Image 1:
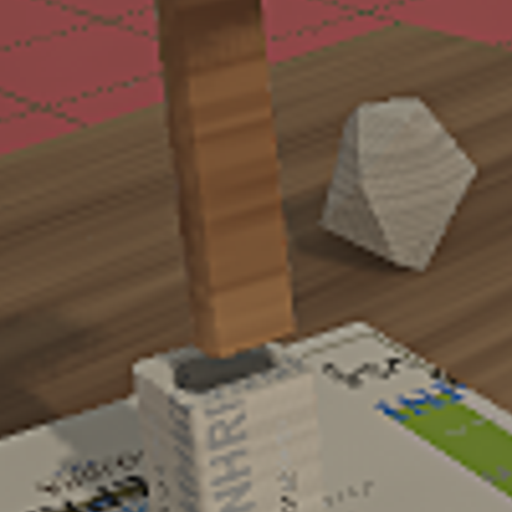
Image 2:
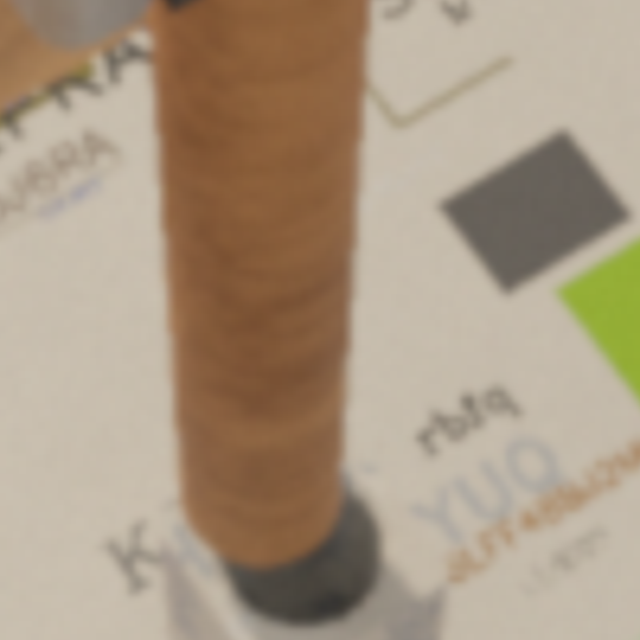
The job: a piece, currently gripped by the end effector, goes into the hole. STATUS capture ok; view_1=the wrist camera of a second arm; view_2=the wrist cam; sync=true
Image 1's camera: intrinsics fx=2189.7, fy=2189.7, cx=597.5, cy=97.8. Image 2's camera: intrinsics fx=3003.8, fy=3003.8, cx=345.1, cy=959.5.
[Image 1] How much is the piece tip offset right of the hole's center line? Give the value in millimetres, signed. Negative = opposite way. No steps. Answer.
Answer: +3
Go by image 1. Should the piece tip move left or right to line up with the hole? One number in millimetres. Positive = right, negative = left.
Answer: -3
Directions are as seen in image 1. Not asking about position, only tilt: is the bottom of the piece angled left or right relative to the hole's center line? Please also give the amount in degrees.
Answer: Right, 1°
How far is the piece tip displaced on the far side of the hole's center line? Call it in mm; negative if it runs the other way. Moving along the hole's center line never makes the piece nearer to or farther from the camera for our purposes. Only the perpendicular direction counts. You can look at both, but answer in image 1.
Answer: -2
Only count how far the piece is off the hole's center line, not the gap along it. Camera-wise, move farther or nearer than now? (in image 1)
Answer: Farther
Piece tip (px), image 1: x=244, y=340
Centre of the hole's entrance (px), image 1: x=223, y=367
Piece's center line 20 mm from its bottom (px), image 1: x=225, y=169
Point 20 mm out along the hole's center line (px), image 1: x=206, y=199
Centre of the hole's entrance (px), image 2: x=303, y=547
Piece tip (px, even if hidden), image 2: x=260, y=494
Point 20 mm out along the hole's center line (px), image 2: x=304, y=419
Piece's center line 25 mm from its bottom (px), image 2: x=259, y=316
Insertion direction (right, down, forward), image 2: [-0.02, 0.27, 0.96]
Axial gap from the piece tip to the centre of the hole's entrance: 4 mm
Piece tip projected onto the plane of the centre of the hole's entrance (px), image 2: x=260, y=519
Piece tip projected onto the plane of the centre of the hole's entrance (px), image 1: x=247, y=374
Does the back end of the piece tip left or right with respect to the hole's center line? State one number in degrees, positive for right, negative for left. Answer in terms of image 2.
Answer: +1
